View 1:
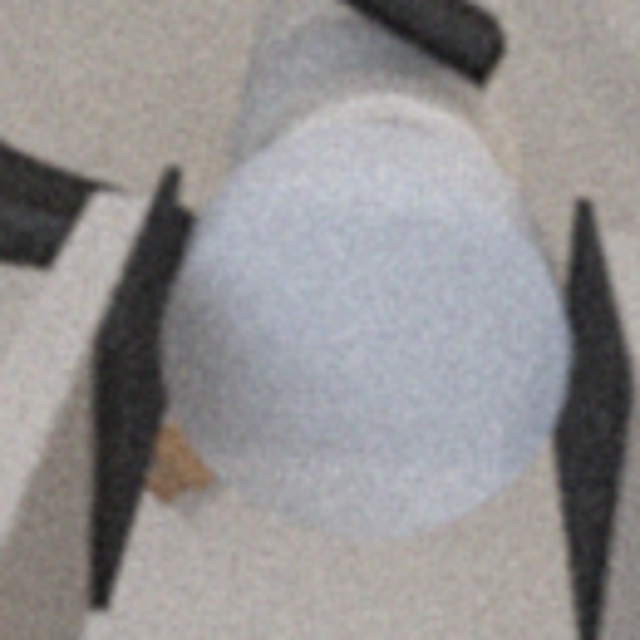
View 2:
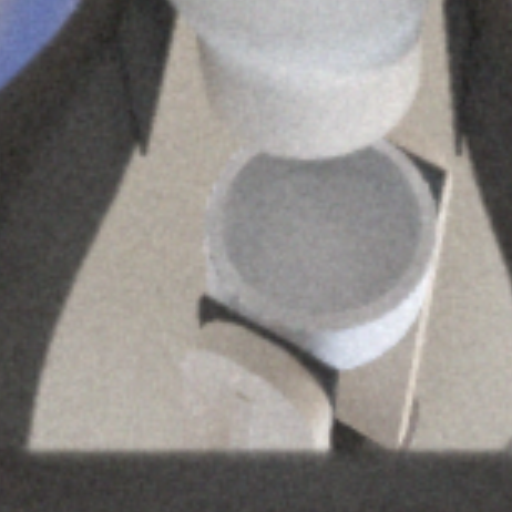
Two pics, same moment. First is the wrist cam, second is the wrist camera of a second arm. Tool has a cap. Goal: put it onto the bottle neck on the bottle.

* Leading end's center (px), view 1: (368, 304)
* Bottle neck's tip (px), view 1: (380, 225)
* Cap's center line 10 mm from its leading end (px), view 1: (365, 349)
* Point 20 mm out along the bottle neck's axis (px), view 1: (384, 284)
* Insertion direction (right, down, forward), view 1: [-0.01, -0.26, 0.97]
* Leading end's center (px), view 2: (321, 216)
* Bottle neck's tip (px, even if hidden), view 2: (312, 69)
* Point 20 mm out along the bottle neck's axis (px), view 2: (317, 162)
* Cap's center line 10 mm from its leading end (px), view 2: (318, 253)
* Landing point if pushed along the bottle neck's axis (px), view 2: (314, 83)
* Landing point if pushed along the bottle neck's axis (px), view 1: (364, 211)

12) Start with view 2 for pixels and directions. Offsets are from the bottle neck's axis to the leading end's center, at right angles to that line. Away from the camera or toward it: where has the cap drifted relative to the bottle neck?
Toward it

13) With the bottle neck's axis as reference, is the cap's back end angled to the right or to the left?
Left

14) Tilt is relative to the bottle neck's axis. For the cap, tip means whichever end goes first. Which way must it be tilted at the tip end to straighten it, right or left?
left
